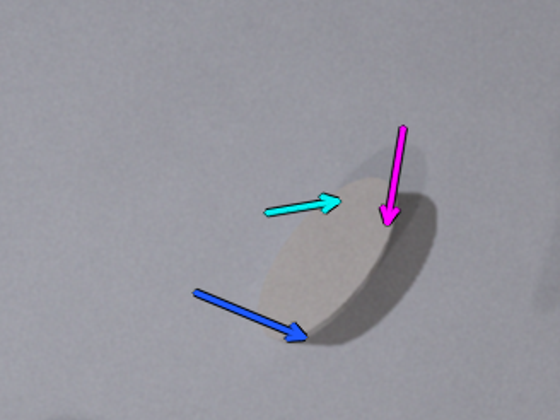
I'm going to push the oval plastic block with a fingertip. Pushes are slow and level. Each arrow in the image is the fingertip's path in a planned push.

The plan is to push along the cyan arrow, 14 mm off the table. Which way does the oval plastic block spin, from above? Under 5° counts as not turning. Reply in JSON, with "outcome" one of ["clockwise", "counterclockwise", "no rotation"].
{"outcome": "clockwise"}
